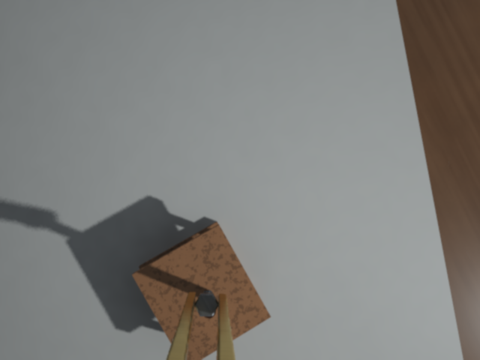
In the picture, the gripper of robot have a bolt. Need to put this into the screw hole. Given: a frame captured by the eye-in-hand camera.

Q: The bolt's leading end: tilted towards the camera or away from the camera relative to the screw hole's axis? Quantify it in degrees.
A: away, 8 degrees

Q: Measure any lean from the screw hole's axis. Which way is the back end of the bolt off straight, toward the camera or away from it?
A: Toward the camera, by 8°.

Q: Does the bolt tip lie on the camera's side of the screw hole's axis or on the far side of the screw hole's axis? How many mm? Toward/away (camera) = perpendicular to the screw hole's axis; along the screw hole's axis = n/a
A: camera's side, 8.2 mm

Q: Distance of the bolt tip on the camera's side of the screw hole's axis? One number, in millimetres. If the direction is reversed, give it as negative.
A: +8.2

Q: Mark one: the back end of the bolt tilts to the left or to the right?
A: left
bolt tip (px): (207, 295)
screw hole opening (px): (208, 310)
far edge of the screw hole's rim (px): (208, 318)
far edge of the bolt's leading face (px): (208, 301)
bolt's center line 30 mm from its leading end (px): (206, 303)
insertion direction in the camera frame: [-0.10, 0.04, 0.99]
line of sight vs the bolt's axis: 6 degrees
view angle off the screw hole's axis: 16 degrees
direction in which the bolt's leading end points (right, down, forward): [-0.06, 0.18, 0.98]
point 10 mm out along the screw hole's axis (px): (208, 316)
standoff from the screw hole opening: 1.7 mm
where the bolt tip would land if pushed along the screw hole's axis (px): (207, 294)
